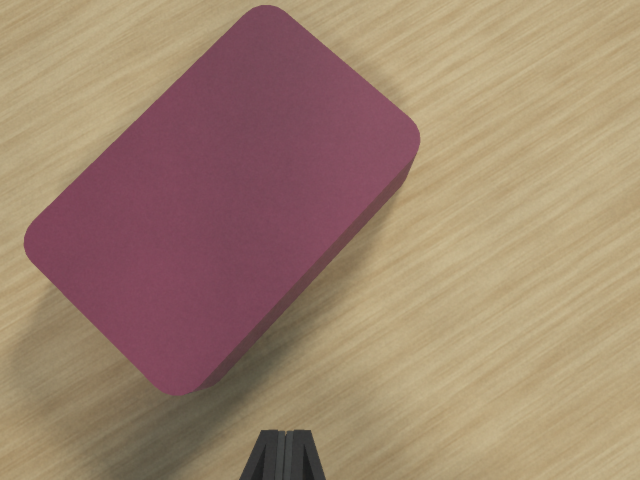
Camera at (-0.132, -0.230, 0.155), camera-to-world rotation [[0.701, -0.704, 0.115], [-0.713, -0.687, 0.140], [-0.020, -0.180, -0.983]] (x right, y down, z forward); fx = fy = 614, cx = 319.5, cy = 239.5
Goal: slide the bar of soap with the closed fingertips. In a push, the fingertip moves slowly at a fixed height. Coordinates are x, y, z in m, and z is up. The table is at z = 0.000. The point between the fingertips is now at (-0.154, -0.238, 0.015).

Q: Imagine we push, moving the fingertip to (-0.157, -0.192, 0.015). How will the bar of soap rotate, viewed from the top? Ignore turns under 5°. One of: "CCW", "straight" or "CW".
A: CW

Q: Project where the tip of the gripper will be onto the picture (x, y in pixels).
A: (136, 314)

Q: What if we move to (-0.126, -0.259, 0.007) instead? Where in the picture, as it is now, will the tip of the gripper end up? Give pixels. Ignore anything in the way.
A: (438, 423)

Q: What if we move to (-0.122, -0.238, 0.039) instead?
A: (401, 345)
